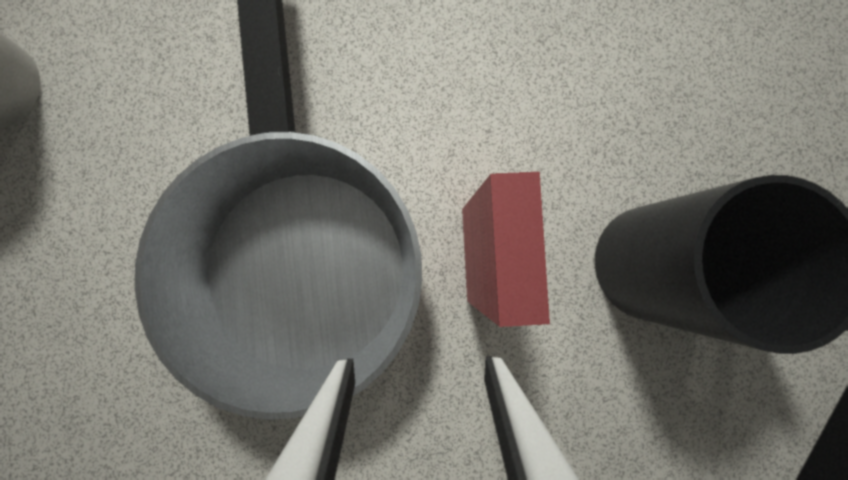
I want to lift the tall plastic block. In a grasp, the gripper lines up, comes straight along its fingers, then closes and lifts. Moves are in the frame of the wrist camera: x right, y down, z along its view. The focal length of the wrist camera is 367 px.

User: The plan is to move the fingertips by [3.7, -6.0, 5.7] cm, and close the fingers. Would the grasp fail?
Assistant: No.

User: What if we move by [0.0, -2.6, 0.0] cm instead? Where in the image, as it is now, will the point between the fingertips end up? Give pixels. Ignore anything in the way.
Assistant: [419, 280]

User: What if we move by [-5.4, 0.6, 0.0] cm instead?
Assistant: [234, 389]

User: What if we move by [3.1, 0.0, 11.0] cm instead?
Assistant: [473, 303]

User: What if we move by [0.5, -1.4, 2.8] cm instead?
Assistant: [435, 304]
